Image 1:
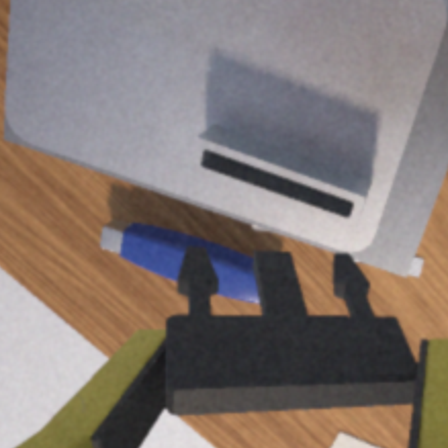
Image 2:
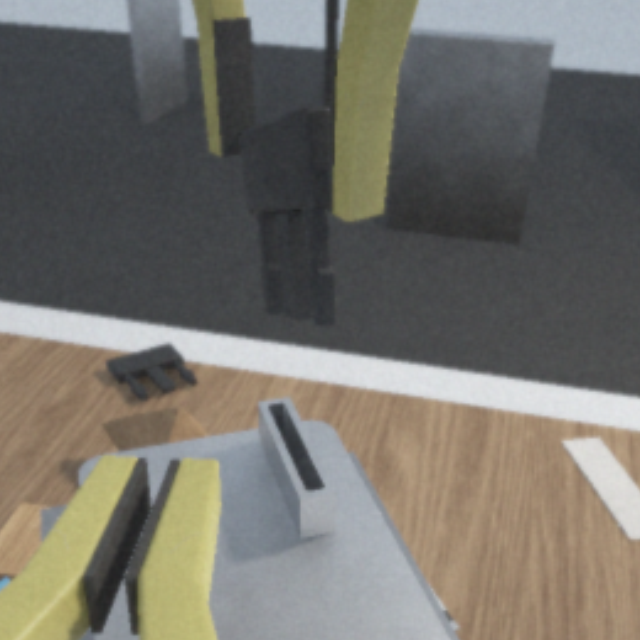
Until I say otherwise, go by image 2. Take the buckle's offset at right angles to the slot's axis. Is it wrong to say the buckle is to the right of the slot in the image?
No

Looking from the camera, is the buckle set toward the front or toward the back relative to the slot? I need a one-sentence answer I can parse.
It is set toward the back.

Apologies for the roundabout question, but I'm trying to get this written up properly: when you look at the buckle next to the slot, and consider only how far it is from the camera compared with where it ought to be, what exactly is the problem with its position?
It's too far from the camera

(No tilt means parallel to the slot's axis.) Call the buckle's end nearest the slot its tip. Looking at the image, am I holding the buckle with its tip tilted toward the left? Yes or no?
No

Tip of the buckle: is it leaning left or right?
Right.

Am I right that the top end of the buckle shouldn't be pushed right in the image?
No

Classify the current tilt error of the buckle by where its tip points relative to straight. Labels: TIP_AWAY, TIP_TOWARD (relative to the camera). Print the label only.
TIP_TOWARD

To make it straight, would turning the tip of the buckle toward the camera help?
No
